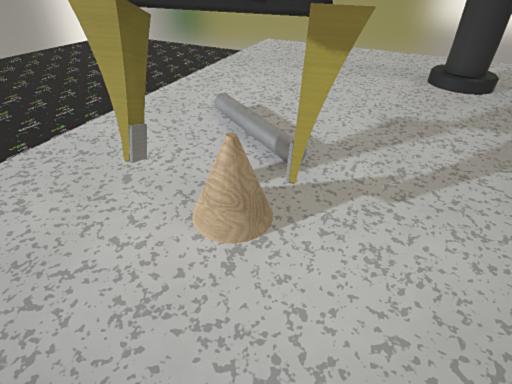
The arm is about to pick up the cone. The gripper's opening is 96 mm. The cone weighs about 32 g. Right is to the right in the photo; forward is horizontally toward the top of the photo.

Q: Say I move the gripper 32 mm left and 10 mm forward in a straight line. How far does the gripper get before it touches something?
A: About 21 mm
